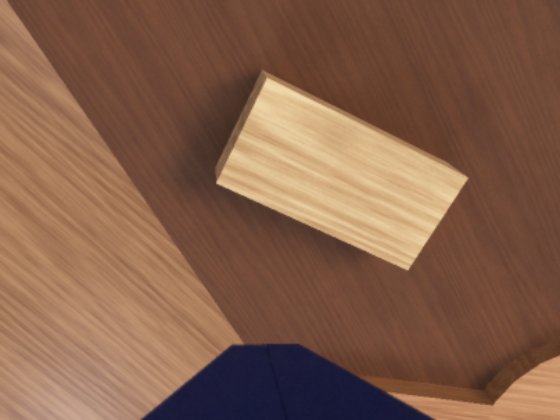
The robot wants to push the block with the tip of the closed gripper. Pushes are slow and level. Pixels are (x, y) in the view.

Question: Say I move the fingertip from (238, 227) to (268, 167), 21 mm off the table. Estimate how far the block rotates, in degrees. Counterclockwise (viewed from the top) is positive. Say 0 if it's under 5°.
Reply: -20

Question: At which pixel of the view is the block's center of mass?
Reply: (336, 172)

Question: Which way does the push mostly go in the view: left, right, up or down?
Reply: up
